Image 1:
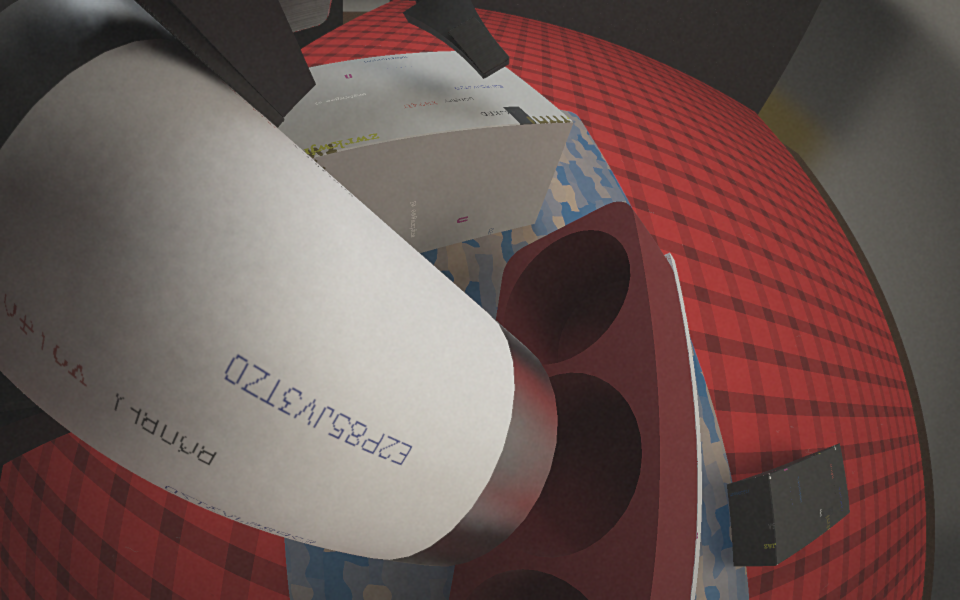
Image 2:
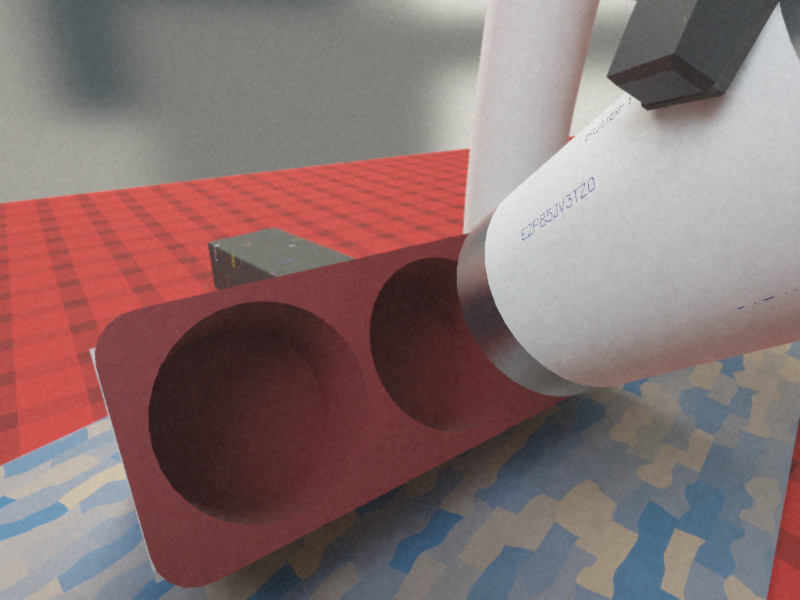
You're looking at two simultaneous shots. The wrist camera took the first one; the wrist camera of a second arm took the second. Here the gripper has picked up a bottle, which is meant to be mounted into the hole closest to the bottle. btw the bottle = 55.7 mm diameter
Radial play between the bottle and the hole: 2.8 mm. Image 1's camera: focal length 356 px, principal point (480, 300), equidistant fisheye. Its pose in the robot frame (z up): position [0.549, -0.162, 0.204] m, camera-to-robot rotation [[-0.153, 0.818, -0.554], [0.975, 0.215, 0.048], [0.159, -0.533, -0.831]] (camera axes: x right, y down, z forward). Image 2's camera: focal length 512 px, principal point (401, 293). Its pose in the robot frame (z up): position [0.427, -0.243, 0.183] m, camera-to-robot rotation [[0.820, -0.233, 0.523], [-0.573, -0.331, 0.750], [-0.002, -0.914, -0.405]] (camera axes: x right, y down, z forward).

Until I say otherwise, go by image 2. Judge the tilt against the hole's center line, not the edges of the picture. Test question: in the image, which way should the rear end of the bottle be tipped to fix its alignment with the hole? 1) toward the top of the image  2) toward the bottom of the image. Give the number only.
2
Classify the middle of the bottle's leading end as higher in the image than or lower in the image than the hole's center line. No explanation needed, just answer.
Higher
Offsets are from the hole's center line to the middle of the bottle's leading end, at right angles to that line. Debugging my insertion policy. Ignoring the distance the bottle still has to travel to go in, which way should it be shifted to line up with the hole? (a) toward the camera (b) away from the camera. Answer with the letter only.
a
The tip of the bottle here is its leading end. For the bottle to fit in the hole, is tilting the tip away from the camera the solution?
No
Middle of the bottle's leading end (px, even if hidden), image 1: (451, 444)
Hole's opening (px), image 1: (550, 462)
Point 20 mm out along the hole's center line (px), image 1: (509, 449)
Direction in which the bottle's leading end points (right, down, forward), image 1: [0.62, 0.55, 0.55]
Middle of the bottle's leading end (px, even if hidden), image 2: (540, 298)
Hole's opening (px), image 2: (449, 340)
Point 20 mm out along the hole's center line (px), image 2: (484, 329)
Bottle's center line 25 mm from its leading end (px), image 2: (604, 265)
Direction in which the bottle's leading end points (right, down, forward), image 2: [-0.39, 0.34, 0.86]
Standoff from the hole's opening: 42.8 mm
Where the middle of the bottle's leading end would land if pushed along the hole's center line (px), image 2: (455, 328)
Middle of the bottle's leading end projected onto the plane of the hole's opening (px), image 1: (557, 475)
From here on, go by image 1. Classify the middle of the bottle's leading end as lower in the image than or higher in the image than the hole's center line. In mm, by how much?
3.4 mm lower
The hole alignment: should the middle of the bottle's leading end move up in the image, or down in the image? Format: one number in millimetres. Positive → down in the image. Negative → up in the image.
-3.4
